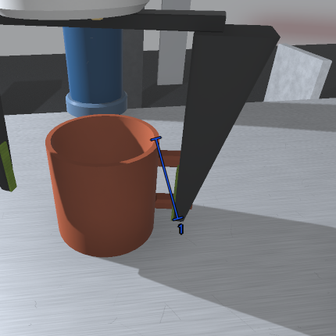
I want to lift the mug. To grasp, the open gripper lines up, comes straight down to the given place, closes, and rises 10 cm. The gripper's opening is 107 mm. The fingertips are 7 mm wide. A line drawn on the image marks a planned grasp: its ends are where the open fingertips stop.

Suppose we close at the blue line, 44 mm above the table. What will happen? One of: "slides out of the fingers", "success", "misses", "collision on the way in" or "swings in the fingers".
success
